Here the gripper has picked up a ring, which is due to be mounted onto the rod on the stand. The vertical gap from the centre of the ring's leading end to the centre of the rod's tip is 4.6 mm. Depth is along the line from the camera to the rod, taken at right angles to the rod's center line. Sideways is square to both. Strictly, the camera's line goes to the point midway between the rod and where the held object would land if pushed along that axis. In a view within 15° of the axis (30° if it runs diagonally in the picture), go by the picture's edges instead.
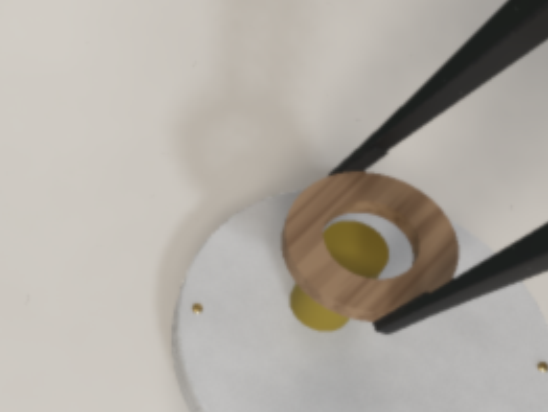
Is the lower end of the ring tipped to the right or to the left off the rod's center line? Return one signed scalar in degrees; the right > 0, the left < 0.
+3

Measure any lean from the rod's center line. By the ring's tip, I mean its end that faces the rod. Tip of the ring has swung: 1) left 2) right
2

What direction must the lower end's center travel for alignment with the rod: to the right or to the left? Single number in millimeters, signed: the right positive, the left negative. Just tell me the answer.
-3.6

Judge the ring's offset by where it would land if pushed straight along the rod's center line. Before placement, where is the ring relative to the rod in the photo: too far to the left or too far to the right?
It's too far to the right.

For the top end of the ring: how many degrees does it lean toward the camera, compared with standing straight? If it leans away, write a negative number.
+2°

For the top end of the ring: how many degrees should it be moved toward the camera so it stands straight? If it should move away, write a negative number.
-2°

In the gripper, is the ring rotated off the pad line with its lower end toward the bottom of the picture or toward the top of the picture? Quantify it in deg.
Hard to tell from this view: somewhere between 11° up and 18° down. A closer look or another angle would help.

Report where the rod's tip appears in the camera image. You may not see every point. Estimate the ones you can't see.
[354, 248]

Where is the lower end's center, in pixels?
[365, 250]

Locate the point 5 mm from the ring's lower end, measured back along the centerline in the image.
[369, 242]

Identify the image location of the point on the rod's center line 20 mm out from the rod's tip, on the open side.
[374, 216]

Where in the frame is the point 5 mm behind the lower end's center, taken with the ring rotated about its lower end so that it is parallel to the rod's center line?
[370, 242]

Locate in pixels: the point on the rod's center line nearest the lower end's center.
[359, 241]
